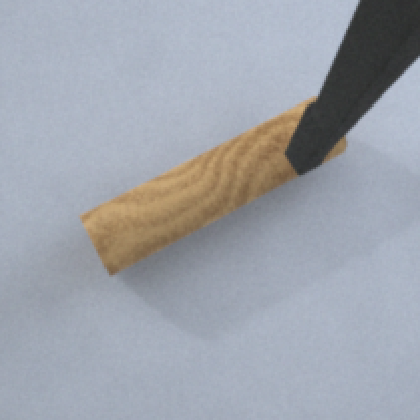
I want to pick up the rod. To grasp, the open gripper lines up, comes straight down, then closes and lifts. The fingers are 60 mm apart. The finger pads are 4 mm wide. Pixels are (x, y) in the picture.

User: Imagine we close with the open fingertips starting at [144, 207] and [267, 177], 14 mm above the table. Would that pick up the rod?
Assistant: No.
